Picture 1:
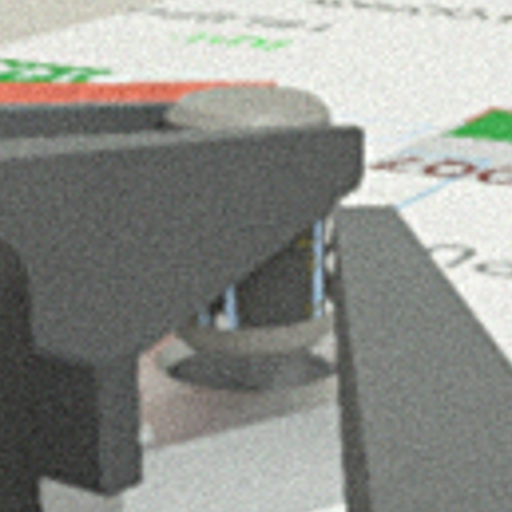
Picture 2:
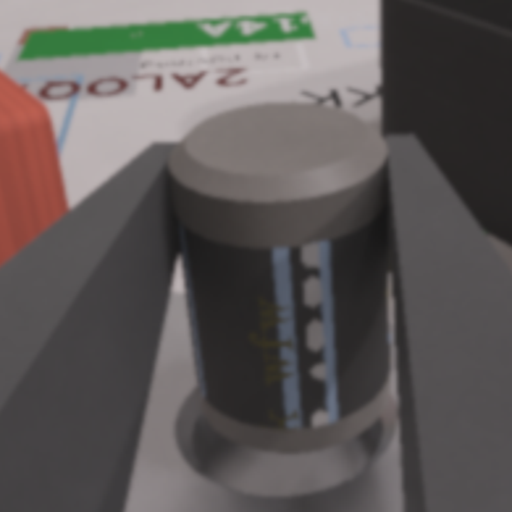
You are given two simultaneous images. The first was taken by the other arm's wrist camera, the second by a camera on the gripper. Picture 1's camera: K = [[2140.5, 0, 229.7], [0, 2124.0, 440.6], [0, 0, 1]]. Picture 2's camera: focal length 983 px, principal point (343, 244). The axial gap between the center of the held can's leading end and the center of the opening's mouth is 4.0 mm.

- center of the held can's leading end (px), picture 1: (252, 339)
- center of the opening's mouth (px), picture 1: (251, 358)
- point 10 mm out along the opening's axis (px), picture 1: (250, 296)
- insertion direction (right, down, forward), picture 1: [0.02, 0.93, 0.36]
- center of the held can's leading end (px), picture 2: (296, 400)
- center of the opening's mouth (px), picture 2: (286, 416)
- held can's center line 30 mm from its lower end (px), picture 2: (281, 189)
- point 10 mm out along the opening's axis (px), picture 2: (281, 354)
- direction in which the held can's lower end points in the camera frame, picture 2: [0.03, 0.87, 0.49]
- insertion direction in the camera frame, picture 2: [0.03, 0.87, 0.49]
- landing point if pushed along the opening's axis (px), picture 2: (298, 424)
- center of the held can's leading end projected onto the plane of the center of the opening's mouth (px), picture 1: (252, 363)

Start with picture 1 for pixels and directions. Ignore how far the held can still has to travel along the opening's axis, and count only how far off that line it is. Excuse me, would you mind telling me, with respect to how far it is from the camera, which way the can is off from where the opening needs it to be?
Too near the camera

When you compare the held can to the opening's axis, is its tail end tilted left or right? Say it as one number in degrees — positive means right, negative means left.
0
